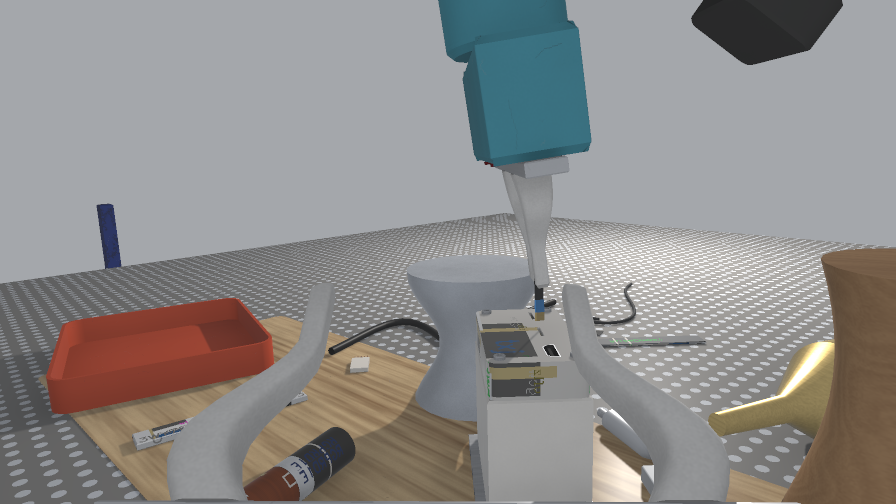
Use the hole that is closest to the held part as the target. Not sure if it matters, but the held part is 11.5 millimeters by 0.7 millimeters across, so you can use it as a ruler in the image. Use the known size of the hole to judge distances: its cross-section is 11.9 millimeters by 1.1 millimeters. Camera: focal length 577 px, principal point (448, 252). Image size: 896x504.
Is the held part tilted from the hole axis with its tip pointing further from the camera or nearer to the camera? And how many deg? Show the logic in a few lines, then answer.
If it were straight, the held part would be seen about 73° from end-on
It's seen about 88° from end-on
Its top leans 88 - 73 = 15° further from the camera, so its tip points nearer to the camera
So: Nearer, 15 deg

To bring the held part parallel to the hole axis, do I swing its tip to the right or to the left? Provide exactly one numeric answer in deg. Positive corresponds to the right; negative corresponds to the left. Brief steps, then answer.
Tip at (539, 320)
10 mm back along its center line: (539, 299)
If it were straight, that would be at (539, 300)
The difference has a component of 0.6 px to the left
At about 2.11 px/mm, that's 0.6 / 2.11 = 0.3 mm
Its top leans asin(0.3 / 10) = 2° that way, so its tip points to the right
So: -2

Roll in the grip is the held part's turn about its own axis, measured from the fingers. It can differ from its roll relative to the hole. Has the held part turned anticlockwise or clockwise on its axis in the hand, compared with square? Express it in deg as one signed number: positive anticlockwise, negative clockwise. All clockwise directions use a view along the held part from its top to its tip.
-29

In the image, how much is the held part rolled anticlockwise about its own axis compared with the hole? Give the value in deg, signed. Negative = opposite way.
-29

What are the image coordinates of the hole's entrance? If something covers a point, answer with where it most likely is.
(540, 331)

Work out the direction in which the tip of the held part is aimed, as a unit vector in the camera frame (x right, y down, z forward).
[0.02, 1.00, -0.08]

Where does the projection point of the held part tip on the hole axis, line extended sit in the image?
(540, 323)

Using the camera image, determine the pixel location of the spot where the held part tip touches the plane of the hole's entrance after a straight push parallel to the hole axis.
(540, 328)

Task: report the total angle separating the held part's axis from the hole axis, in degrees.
15 deg
